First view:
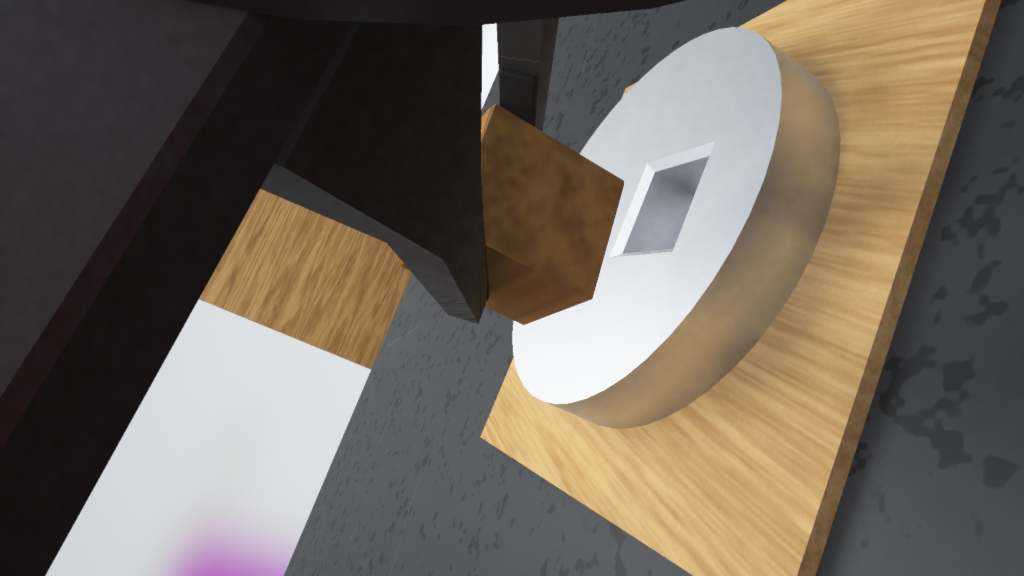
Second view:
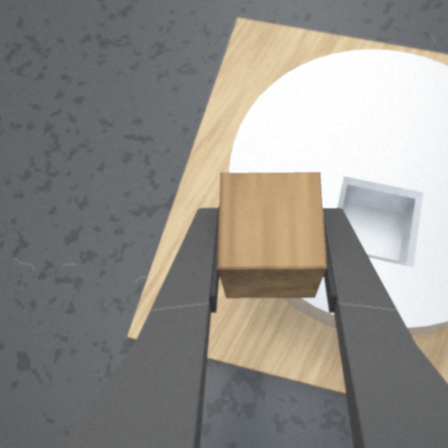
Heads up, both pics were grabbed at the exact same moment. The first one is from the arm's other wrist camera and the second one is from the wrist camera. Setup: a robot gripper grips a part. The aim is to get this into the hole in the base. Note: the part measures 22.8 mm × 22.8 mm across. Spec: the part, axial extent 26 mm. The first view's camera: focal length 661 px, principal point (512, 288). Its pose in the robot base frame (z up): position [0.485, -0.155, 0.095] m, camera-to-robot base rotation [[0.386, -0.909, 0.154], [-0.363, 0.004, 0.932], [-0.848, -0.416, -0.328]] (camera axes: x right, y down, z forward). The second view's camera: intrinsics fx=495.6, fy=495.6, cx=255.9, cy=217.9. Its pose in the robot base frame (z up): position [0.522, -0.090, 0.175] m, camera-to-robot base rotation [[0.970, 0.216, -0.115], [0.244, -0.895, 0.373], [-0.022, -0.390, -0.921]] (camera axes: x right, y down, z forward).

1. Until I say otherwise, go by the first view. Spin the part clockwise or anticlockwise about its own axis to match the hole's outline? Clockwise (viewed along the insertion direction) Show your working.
Across its leading end, its midline runs from (557, 312) to (588, 206)
Matched to the hole, that would run from (549, 313) to (596, 203)
So it's rolled about 14° anticlockwise
=> clockwise
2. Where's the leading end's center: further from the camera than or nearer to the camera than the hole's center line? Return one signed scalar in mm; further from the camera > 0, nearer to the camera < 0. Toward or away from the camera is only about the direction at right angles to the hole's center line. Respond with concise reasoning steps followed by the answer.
The first view: leading end at (573, 257), hole at (658, 203)
The second view: leading end at (270, 256), hole at (377, 219)
Let g be the gap along the axis, d the offset away from the first view's camera, and s the offset downward in the first view
s ≈ 18.1 mm
In the first view it looks 7.7 mm out along the axis: 0.89 g + 0.45 d - 0.03 s = 7.7
In the second view it looks -21.2 mm out along the axis: 0.43 g + 0.9 d + 0.05 s = -21.2
Solving: g = 28.6 mm, d = -38.2 mm
=> -38.2
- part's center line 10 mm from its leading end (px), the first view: (526, 232)
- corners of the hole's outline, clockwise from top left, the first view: (648, 168), (706, 150), (670, 244), (616, 250)
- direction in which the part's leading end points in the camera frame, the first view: [0.85, 0.42, 0.33]
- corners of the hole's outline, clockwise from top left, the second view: (348, 181), (417, 196), (408, 260), (335, 244)
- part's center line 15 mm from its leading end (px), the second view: (270, 236)
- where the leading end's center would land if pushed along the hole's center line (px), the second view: (269, 284)
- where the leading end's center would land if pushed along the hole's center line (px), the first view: (693, 320)
